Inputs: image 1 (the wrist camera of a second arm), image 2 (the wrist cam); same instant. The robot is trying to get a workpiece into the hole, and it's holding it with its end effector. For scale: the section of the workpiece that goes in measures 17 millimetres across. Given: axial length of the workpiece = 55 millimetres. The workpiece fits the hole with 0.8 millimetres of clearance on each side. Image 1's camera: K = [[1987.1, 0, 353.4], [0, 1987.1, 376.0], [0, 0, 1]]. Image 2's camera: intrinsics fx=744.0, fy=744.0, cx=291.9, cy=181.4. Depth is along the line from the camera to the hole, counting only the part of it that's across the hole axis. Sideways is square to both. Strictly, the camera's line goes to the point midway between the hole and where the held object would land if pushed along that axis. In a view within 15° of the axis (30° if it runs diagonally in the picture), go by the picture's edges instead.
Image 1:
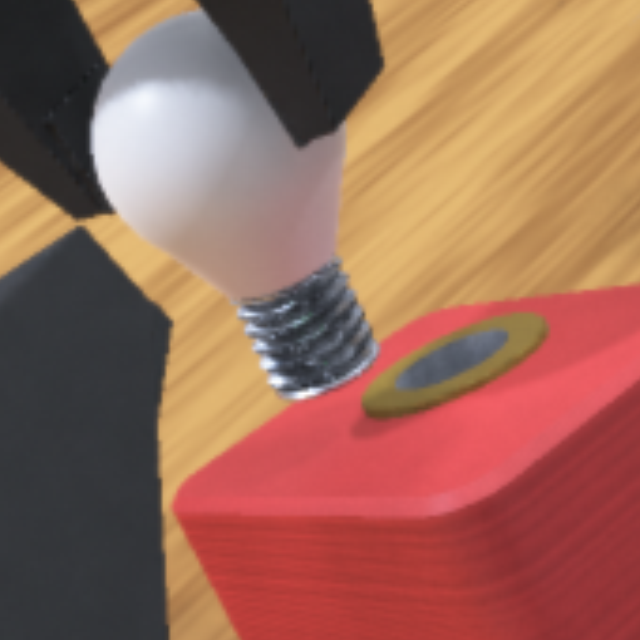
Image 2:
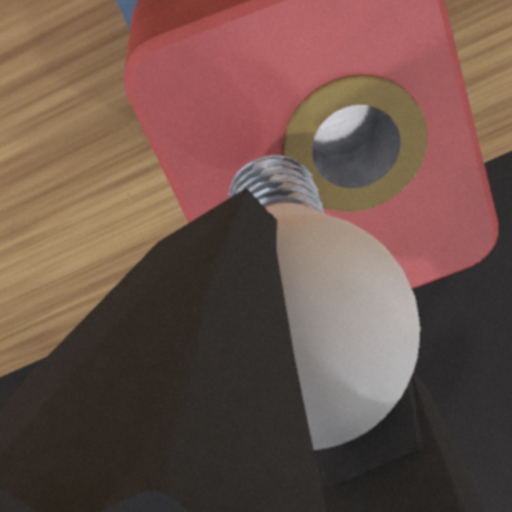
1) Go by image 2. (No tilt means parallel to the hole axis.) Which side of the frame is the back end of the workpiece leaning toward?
Left

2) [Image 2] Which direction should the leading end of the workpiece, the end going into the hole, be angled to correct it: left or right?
left

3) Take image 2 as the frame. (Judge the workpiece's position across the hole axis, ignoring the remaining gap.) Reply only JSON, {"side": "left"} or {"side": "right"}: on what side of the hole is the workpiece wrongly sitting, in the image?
{"side": "left"}

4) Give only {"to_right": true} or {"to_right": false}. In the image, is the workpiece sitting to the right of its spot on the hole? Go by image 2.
{"to_right": false}

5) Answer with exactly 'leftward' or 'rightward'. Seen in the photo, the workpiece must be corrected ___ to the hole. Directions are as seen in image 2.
rightward

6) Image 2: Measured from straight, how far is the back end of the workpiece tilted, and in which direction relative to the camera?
6.0°, away from the camera

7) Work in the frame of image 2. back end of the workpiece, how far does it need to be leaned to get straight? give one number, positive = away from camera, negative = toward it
-6.0°
